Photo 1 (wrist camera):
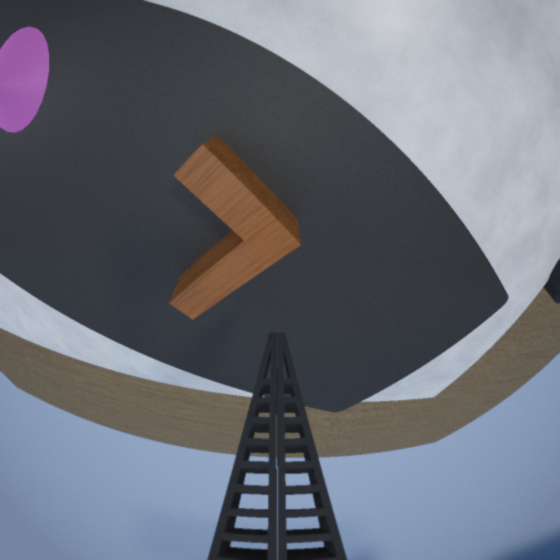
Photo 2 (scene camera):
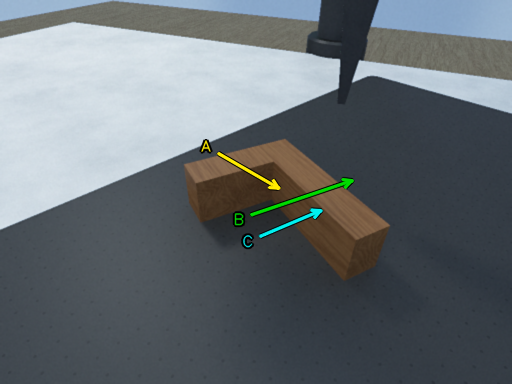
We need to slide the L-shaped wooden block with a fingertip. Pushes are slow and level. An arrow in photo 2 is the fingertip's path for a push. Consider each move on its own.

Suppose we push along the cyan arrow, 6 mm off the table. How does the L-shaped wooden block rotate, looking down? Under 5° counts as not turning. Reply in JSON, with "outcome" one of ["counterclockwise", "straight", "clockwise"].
{"outcome": "counterclockwise"}

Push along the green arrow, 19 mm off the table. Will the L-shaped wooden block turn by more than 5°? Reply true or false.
true
